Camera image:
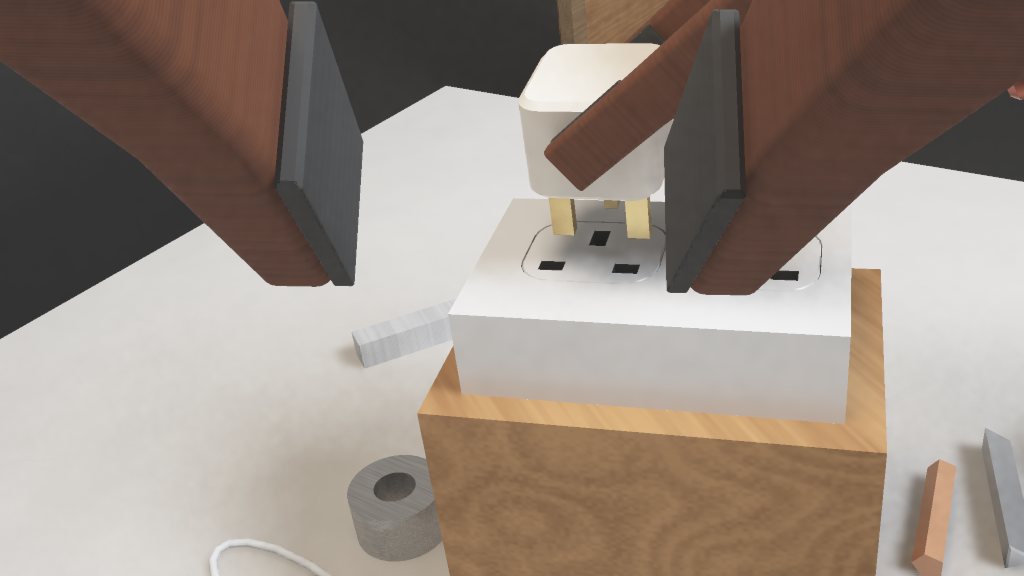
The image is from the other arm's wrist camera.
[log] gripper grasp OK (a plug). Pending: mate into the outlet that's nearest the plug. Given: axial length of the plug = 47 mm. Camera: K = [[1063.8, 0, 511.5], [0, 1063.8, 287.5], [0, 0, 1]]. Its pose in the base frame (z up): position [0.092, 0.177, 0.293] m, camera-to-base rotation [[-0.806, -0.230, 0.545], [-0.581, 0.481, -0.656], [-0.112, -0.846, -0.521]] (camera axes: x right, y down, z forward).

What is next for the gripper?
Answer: Swing the plug's upper end 5 degrees to the far side, pivoting on its tip. Shift the plug 4.9 mm left and 3.5 mm to the near side. Then push it straight in.
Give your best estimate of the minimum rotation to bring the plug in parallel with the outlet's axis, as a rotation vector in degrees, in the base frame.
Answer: [4, 2, 0]
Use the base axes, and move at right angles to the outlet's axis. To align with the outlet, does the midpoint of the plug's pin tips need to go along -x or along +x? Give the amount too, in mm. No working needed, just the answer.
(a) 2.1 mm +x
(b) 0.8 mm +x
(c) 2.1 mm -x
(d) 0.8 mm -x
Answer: a
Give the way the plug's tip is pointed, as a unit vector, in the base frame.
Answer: [0.03, -0.08, -1.00]
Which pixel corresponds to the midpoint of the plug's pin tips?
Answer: x=608, y=216
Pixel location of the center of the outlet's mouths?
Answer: x=594, y=250
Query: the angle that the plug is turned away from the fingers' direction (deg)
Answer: 49 degrees
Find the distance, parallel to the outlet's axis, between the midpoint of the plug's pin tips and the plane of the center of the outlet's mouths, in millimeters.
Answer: 9.4 mm
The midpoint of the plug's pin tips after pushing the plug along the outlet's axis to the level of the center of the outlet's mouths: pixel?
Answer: x=610, y=243
